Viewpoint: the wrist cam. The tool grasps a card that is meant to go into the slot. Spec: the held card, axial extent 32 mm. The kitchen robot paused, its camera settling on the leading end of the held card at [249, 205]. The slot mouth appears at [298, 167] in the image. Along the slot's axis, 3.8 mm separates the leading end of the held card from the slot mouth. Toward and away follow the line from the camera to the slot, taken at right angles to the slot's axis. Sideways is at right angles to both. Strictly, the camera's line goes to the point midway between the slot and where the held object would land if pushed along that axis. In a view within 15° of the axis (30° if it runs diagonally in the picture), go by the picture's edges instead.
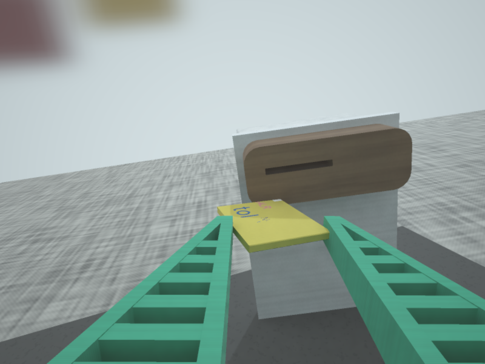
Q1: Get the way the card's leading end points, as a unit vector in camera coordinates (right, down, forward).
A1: [-0.33, -0.23, 0.92]
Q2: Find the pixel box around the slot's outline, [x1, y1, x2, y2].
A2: [265, 159, 332, 175]
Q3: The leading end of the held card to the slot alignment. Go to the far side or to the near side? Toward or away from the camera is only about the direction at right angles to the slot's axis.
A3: Near side
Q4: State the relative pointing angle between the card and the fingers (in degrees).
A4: 19°
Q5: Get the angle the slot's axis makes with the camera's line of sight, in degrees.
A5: 19°
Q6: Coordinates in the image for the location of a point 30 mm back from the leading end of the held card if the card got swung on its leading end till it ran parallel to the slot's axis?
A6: [254, 247]
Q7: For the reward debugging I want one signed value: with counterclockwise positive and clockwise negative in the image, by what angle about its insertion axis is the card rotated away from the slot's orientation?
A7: -8°
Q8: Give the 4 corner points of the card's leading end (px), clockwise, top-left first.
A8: [216, 206], [279, 198], [279, 204], [217, 212]
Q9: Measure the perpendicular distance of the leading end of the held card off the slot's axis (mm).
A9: 22 mm
